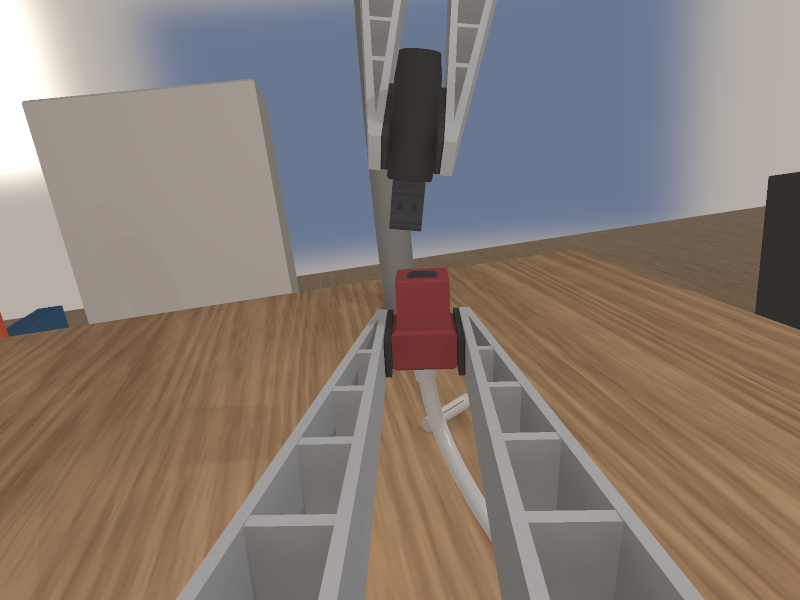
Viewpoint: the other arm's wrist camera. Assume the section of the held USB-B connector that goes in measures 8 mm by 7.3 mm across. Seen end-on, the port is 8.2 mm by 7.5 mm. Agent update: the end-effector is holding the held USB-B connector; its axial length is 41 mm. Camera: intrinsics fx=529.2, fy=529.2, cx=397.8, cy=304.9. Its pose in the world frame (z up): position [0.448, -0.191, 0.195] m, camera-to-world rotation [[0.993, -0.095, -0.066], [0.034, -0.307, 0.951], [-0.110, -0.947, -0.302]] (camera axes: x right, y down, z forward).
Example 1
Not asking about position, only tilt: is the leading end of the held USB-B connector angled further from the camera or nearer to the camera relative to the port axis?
Nearer
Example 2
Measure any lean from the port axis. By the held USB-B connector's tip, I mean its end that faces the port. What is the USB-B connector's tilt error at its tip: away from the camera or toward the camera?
The tip is off by 3° toward the camera.
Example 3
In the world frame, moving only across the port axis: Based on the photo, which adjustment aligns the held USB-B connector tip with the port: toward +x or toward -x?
+x
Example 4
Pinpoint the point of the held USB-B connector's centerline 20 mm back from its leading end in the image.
(412, 146)
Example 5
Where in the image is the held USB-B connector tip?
(405, 228)
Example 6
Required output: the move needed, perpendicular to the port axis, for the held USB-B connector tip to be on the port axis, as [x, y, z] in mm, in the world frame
[3.8, -0.2, -0.2]
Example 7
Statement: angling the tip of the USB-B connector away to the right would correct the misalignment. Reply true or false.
true
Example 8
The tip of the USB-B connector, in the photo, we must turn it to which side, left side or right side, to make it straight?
right
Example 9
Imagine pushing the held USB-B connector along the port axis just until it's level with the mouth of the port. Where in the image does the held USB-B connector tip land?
(407, 274)
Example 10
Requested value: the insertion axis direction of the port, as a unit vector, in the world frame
[-0.06, 0.00, -1.00]
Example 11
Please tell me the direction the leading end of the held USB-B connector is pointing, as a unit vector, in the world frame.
[-0.19, -0.05, -0.98]
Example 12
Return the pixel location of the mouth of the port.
(421, 274)
